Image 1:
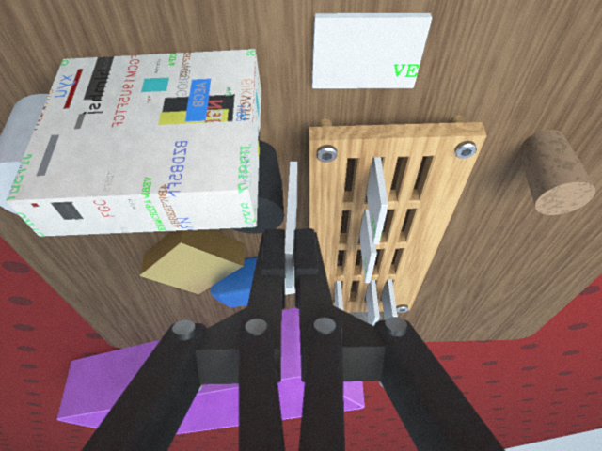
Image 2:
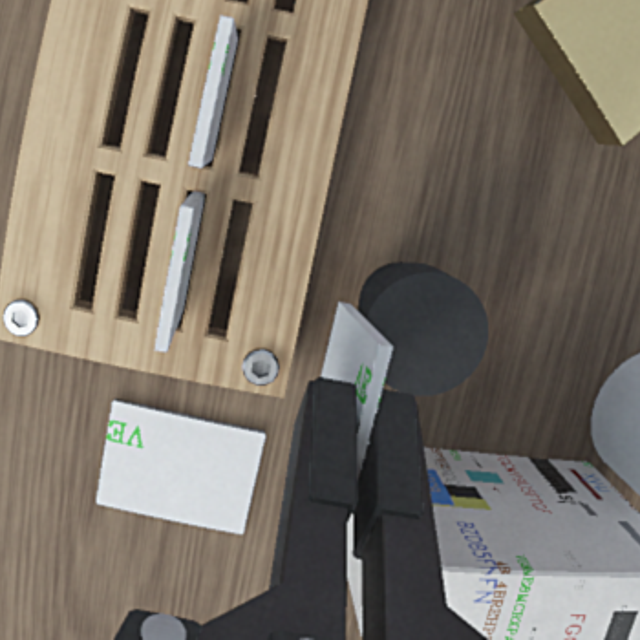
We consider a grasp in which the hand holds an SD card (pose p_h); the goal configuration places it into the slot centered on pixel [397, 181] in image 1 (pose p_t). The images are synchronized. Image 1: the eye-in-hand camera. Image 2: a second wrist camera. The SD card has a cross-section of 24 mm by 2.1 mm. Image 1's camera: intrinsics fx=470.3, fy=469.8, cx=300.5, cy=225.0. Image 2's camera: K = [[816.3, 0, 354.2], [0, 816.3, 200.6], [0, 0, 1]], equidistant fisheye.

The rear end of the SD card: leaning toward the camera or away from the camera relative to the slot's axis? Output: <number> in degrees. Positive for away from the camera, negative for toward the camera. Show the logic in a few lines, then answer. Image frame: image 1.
If it were straight, the SD card would be seen about 51° from end-on
It's seen about 54° from end-on
Its rear end leans 54 - 51 = 3° away from the camera, so its leading end points toward the camera
Final answer: 3

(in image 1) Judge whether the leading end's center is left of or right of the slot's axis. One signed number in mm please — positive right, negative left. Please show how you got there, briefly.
Leading end at (293, 184), slot at (397, 181)
Gap along the axis ≈ 9.8 mm
Pushed straight in, it lands at (293, 161)
Its miss has a component of 101.7 px left
Scale that way ≈ 2.86 px/mm
Offset = 101.7 / 2.86 = 35.6 mm
Final answer: -35.6

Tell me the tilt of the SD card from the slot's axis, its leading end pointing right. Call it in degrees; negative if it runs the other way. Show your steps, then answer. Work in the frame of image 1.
Leading end at (293, 184)
30 mm back along its center line: (289, 266)
If it were straight, that would be at (295, 264)
The difference has a component of 6.4 px left
At about 3.36 px/mm, that's 6.4 / 3.36 = 1.9 mm
Its rear end leans asin(1.9 / 30) = 4° that way, so its leading end points right
Final answer: 4

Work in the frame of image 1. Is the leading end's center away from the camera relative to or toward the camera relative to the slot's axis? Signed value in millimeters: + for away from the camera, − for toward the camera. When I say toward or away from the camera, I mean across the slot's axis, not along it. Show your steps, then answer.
Leading end at (293, 184), slot at (397, 181)
Gap along the axis ≈ 9.8 mm
Pushed straight in, it lands at (293, 161)
Its miss has a component of 31.1 px toward the camera
Scale that way ≈ 1.83 px/mm
Offset = 31.1 / 1.83 = 17.0 mm
Final answer: -17.0
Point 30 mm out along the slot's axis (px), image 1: (410, 252)
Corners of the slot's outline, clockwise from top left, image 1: (397, 157), (408, 157), (397, 202), (387, 202)
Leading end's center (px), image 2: (328, 368)
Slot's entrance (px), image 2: (138, 251)
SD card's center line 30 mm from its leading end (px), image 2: (362, 423)
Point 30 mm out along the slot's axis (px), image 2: (109, 281)
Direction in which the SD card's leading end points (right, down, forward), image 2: [-0.19, -0.06, 0.98]
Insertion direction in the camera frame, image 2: [-0.12, -0.09, 0.99]
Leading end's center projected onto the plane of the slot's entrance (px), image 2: (324, 353)
